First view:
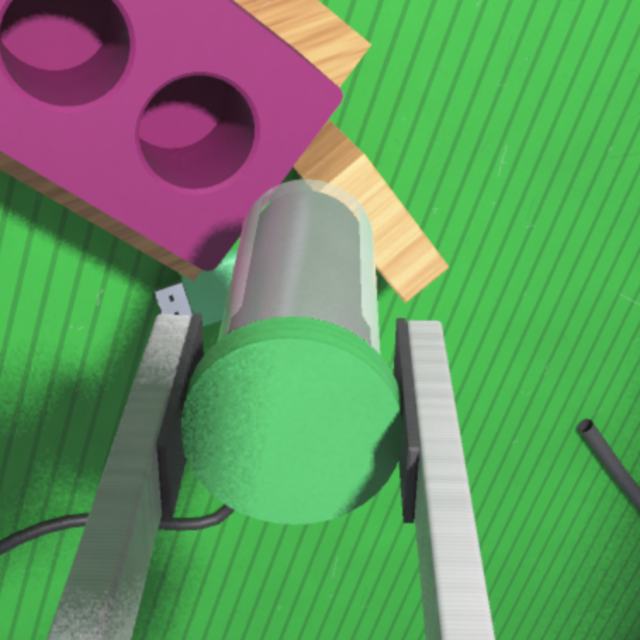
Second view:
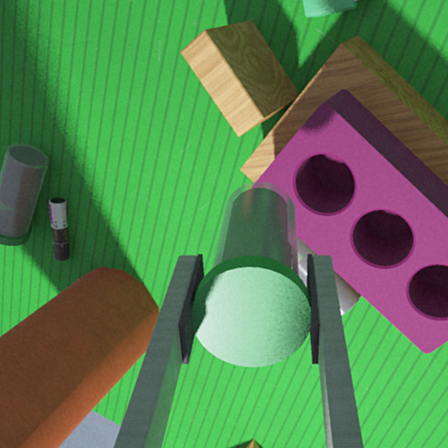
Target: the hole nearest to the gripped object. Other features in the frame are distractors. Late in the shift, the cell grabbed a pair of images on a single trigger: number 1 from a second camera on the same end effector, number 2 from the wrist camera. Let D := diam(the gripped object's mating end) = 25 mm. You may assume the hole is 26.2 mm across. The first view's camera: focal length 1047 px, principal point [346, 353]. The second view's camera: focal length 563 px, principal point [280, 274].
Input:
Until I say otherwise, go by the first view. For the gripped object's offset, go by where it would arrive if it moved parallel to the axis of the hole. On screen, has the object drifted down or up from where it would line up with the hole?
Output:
Down

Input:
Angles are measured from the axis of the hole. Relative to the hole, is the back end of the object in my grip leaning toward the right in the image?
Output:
No

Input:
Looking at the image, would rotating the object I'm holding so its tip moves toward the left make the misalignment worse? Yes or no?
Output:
No

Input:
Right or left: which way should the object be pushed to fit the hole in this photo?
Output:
It should be pushed to the left.

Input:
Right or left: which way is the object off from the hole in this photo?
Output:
It's off to the right.
